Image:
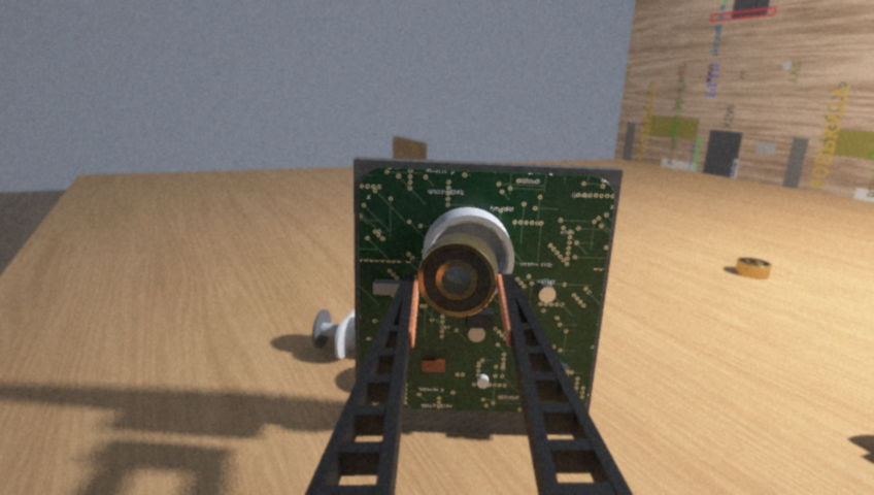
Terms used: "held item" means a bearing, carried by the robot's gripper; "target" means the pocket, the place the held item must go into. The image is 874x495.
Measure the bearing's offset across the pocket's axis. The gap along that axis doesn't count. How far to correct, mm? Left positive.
-3.0 mm

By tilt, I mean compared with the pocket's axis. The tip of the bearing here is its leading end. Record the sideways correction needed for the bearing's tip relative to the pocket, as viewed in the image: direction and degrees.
Left, 8°

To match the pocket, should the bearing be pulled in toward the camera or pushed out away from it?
Pulled in

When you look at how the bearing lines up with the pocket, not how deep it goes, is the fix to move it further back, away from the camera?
No
